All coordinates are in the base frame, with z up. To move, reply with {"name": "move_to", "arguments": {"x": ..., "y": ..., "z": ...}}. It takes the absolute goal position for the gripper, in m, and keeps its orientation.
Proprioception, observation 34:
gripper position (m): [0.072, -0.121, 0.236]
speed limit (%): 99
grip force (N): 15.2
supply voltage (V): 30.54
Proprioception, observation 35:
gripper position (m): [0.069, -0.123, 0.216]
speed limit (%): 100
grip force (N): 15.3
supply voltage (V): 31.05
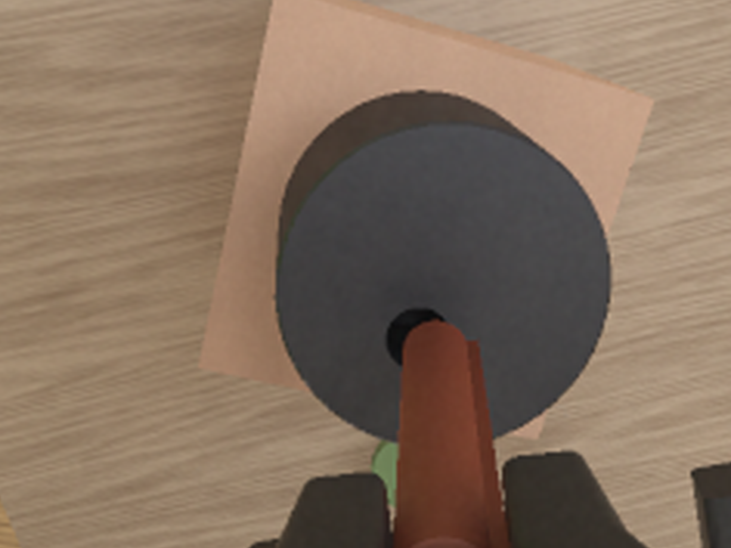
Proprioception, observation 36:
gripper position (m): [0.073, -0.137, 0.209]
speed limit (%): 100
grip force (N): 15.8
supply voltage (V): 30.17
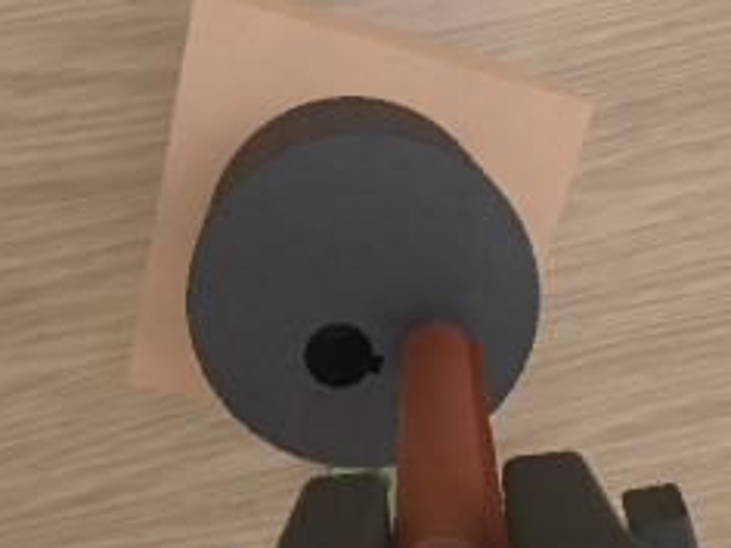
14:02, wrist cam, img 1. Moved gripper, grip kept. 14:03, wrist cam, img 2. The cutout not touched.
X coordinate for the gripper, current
0.073 m
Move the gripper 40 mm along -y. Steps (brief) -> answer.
Now at [0.073, -0.137, 0.209]
Move by [0.000, -0.040, 0.000]
x: 0.073 + 0.000 = 0.073
y: -0.137 - 0.040 = -0.177
z: 0.209 + 0.000 = 0.209
Final answer: {"name": "move_to", "arguments": {"x": 0.073, "y": -0.177, "z": 0.209}}
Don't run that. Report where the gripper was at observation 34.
[0.072, -0.121, 0.236]
